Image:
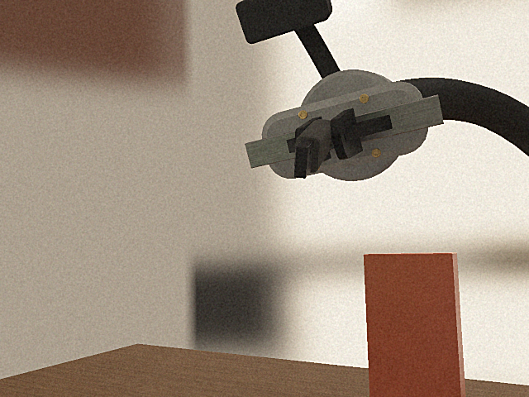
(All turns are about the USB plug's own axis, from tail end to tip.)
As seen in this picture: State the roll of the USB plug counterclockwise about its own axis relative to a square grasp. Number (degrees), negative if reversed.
-20
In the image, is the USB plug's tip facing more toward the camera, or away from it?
toward
